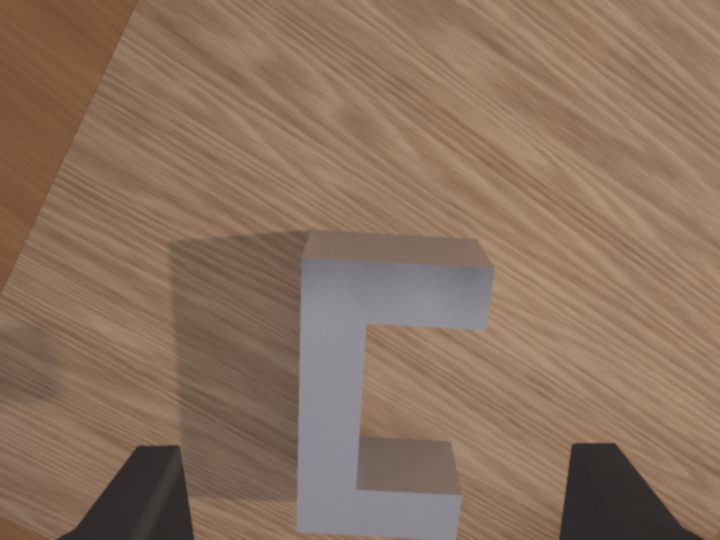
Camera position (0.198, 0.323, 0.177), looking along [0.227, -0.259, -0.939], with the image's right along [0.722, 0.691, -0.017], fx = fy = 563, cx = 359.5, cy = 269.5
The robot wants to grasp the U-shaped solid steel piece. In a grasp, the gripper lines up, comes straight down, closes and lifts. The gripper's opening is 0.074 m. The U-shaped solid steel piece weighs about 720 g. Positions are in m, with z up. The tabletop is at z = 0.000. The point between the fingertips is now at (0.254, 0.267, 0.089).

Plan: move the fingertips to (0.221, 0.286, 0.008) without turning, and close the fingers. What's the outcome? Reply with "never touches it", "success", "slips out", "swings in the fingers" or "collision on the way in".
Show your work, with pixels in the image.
Open fingertips: (218, 210) and (458, 207)
Their height above the table: 0.008 m
Way in: a finger hits the U-shaped solid steel piece at (471, 267).
Answer: collision on the way in
